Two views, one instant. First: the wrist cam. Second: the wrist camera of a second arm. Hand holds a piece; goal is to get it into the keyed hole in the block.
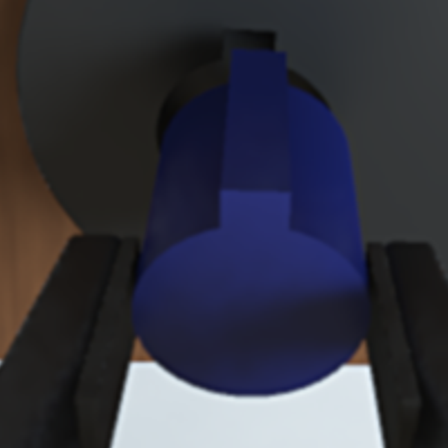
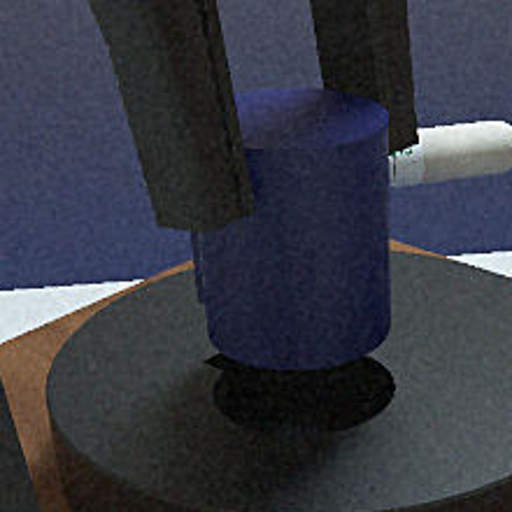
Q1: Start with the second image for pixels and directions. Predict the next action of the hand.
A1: Shift the piece 2.8 mm nearer to the camera. Then push it straight in.
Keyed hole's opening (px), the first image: (246, 139)
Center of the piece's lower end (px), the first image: (256, 164)
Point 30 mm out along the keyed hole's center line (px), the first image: (242, 238)
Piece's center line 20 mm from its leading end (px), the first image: (254, 234)
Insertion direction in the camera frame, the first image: [-0.06, -0.61, 0.79]
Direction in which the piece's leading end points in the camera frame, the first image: [-0.06, -0.61, 0.79]
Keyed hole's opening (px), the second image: (304, 387)
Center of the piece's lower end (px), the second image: (300, 326)
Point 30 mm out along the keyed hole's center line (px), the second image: (296, 238)
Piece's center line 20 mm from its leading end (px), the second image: (294, 224)
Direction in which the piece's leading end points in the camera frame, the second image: [-0.01, 0.85, 0.53]
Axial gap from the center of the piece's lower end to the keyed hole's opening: 11.5 mm
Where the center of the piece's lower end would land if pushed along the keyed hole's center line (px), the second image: (303, 380)
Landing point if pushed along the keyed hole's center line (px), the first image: (257, 130)
